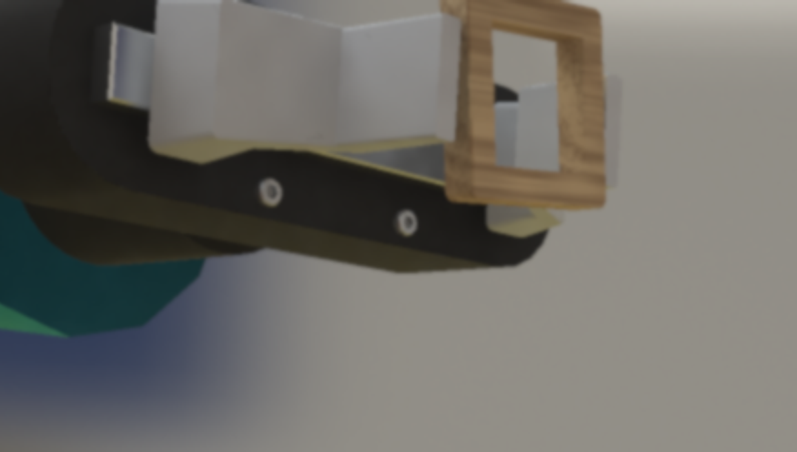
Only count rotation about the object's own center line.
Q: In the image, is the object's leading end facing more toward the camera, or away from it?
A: toward
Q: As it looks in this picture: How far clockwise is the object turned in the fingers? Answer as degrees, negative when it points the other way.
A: -7
